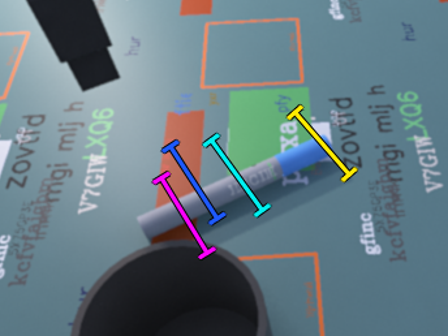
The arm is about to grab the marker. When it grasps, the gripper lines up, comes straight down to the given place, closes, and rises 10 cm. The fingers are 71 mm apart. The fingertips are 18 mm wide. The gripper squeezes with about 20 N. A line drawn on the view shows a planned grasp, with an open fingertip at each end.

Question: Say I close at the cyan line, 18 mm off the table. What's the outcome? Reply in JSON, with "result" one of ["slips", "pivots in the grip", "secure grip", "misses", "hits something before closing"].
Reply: {"result": "misses"}
